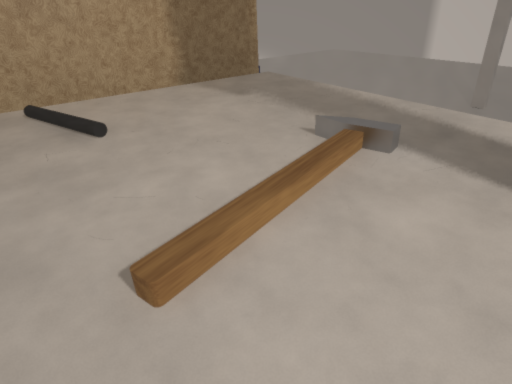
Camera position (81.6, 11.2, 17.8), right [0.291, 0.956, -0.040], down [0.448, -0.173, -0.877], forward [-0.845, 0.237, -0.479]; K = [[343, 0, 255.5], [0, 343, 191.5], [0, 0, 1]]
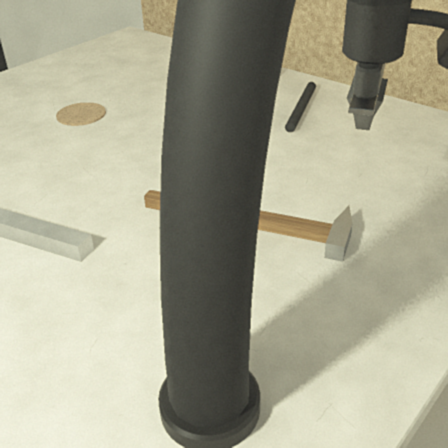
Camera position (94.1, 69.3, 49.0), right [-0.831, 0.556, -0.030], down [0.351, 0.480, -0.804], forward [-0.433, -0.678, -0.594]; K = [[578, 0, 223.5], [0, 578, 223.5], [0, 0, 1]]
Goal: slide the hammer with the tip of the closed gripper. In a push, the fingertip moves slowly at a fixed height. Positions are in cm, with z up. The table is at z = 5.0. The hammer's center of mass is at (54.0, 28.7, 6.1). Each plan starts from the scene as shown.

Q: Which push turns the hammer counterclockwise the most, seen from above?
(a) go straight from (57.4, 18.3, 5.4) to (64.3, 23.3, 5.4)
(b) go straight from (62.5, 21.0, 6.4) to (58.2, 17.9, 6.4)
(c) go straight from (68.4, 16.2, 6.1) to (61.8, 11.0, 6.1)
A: (a)

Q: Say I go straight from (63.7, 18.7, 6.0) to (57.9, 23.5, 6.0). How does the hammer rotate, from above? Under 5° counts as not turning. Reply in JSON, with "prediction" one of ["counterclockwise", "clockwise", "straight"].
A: {"prediction": "clockwise"}

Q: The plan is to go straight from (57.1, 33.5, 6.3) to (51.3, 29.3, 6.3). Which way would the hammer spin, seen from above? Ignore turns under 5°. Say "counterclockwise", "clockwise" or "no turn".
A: counterclockwise

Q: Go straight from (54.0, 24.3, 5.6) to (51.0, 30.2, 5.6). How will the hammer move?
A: It slides, and turns clockwise by about 10° (seen from above).

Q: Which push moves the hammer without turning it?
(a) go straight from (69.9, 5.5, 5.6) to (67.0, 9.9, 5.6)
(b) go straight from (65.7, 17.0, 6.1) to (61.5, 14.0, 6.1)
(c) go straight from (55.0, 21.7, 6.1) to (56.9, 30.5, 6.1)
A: (a)

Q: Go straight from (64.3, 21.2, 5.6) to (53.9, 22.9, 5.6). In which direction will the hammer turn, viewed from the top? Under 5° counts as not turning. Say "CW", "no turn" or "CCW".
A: CW
